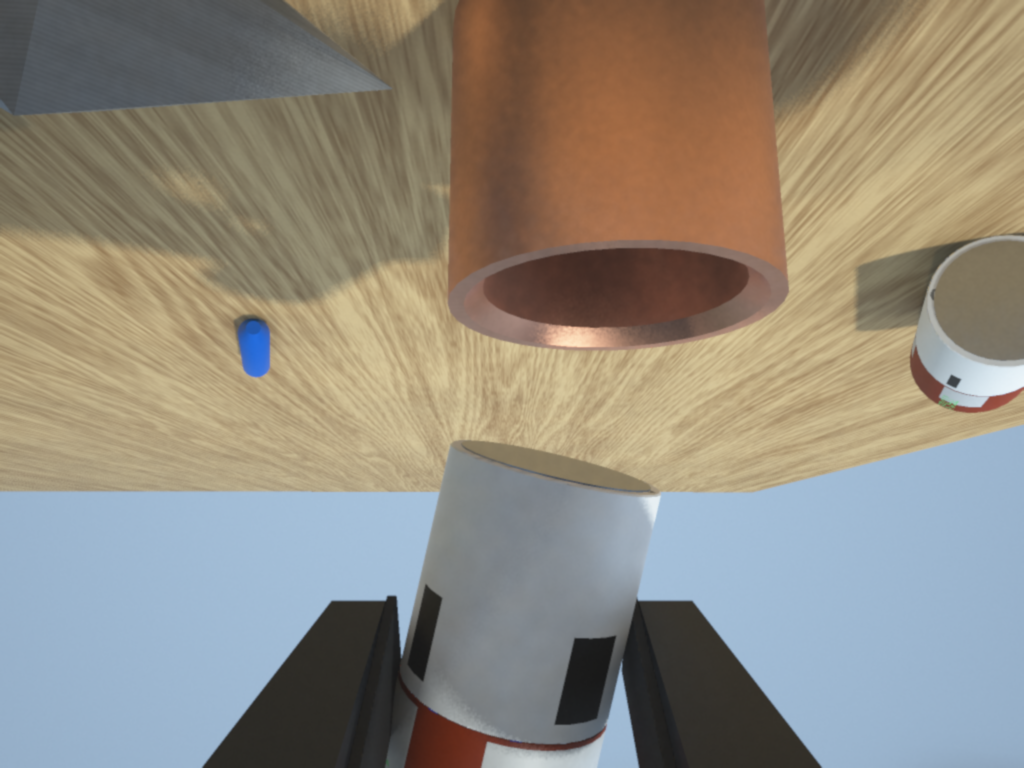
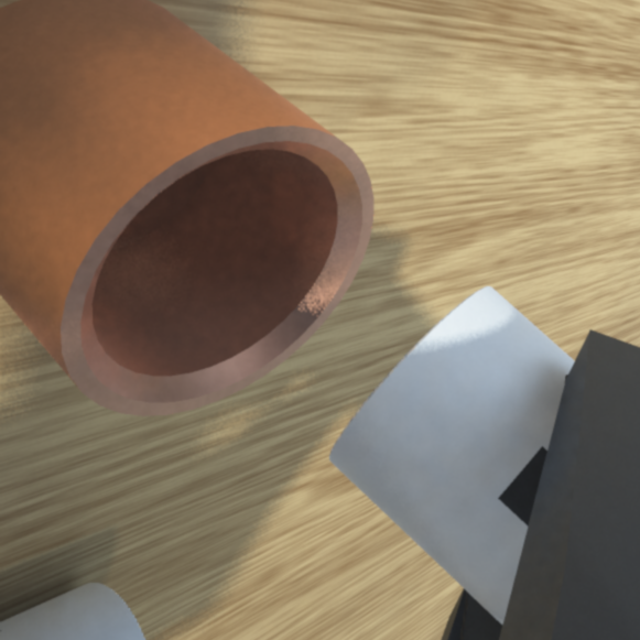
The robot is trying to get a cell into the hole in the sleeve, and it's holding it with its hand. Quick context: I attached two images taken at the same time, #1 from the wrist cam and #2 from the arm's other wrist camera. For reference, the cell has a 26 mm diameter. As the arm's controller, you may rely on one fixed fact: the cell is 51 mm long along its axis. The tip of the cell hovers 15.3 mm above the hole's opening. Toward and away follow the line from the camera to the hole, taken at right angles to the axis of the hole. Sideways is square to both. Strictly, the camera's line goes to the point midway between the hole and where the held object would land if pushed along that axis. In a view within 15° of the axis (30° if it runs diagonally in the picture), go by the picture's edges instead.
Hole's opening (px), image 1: (613, 307)
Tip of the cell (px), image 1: (555, 463)
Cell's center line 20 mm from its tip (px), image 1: (519, 623)
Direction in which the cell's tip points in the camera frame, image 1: [0.22, -0.97, -0.02]
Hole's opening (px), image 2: (239, 276)
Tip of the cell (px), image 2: (412, 370)
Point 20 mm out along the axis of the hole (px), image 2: (362, 390)
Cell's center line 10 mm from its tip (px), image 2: (477, 429)
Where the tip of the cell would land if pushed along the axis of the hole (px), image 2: (327, 295)
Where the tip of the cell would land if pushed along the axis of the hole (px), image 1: (554, 342)
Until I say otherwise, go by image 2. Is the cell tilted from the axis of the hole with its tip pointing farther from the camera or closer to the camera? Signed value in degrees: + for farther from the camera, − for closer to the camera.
-19
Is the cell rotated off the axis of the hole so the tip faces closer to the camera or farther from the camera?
Closer
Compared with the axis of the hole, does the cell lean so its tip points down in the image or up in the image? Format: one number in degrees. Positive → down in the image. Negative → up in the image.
-1
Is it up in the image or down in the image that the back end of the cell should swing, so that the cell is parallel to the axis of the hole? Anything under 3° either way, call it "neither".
neither
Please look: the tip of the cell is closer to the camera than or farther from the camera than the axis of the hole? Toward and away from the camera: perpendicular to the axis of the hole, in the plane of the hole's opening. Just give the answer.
Farther
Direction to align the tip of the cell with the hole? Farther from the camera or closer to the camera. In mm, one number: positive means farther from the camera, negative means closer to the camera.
-14.2
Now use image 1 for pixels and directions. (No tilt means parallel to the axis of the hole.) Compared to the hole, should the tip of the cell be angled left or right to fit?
Left.
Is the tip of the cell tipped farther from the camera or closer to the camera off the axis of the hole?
Closer
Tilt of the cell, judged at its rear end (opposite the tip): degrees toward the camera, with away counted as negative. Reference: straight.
-13°
